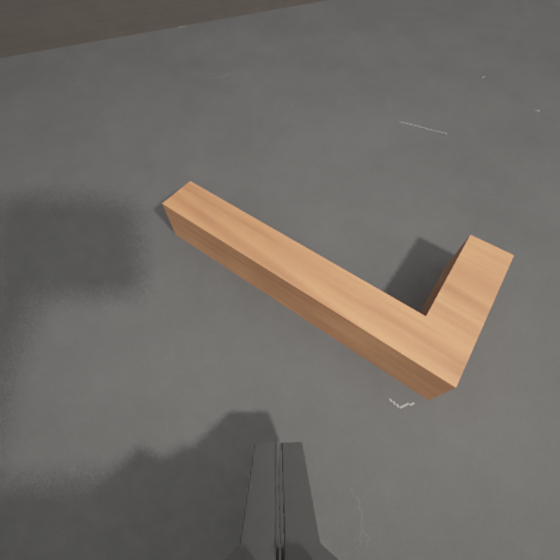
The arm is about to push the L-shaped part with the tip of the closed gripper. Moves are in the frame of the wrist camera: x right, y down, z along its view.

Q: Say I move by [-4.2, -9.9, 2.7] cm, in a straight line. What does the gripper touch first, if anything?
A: Nothing

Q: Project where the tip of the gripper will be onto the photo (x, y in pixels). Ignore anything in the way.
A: [175, 175]

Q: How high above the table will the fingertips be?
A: 4.4 cm

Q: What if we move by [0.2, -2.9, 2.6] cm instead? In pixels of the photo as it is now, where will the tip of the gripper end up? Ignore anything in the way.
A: [284, 347]

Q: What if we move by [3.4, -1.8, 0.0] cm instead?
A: [383, 399]
